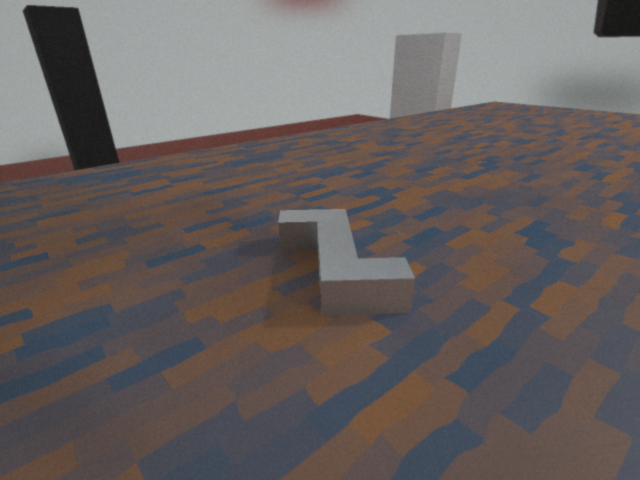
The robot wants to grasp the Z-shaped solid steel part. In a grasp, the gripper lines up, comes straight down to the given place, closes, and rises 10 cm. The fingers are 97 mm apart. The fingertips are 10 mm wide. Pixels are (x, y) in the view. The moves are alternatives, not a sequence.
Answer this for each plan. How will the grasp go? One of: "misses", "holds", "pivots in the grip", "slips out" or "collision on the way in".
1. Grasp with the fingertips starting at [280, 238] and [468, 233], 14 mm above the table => holds
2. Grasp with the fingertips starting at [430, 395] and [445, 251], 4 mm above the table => misses
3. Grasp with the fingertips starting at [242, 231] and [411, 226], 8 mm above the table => holds
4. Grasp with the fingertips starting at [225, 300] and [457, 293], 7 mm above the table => holds
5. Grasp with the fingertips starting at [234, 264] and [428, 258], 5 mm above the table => holds
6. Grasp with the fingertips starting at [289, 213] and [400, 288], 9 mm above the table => collision on the way in
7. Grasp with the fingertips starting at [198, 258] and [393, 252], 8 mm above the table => holds
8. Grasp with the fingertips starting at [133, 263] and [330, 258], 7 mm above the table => collision on the way in
